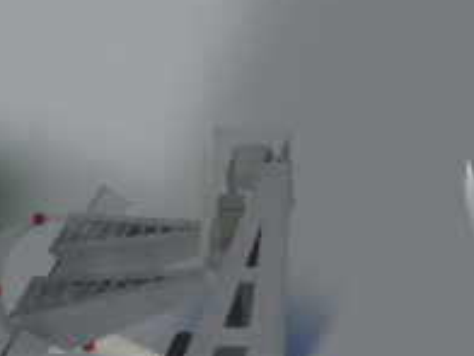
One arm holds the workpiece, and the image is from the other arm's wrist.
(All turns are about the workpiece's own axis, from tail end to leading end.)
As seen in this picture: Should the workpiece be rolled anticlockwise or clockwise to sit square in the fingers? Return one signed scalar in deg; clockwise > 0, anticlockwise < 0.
27
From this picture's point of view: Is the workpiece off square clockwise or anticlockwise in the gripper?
Anticlockwise
